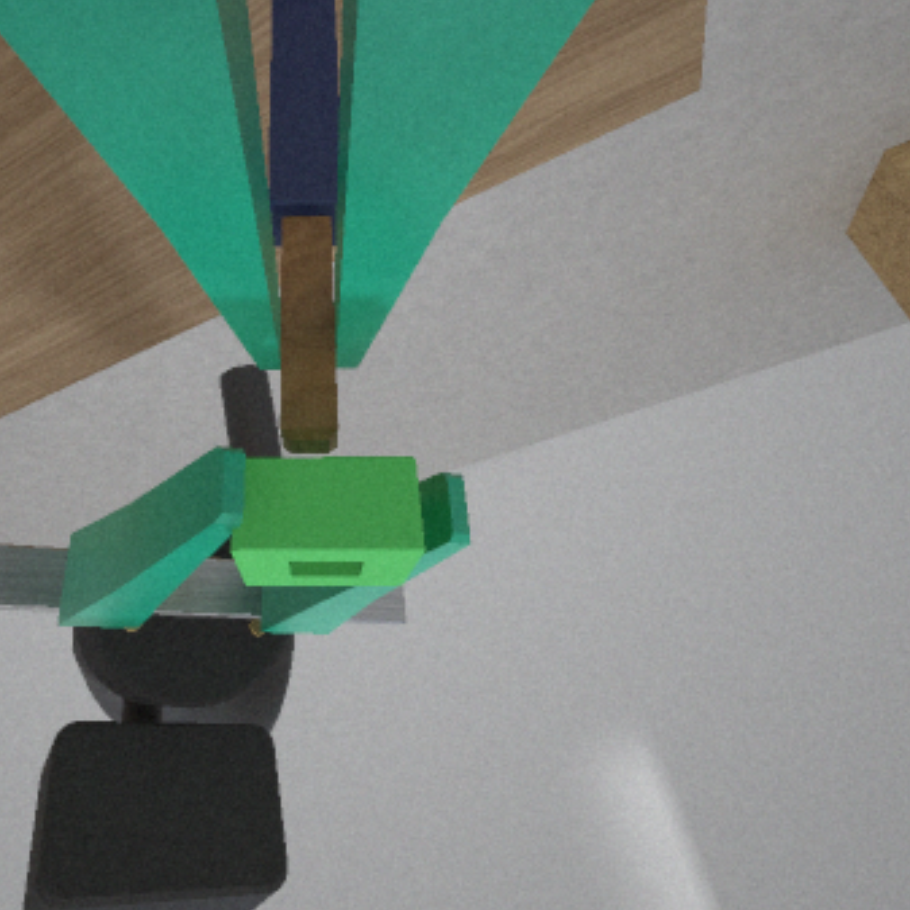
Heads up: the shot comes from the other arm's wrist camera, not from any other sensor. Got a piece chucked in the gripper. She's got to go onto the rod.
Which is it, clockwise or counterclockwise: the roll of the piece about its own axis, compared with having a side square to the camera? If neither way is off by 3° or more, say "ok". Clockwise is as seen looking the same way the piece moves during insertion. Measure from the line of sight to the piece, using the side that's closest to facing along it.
ok
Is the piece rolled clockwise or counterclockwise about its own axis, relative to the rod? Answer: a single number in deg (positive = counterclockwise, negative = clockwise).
-1
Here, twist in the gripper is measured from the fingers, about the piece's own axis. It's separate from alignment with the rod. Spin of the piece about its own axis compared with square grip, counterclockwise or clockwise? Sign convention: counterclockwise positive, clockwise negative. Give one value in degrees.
21
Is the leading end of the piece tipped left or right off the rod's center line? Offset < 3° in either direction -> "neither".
neither
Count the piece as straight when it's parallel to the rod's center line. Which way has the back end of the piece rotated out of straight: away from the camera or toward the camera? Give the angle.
Toward the camera, 2°
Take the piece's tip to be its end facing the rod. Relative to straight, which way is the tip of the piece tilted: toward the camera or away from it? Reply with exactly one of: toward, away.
away
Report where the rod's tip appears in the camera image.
(309, 447)
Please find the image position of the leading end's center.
(323, 485)
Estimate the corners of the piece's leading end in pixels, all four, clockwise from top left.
(233, 457), (417, 455), (396, 508), (248, 509)
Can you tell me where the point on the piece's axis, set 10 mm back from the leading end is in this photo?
(325, 548)
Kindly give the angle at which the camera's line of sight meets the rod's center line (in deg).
71°
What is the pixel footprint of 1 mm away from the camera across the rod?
2.0
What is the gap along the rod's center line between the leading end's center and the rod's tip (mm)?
6.4 mm
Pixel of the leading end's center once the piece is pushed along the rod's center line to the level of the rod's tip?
(322, 447)
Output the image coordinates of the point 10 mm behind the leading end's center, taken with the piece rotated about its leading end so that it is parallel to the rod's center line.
(324, 549)
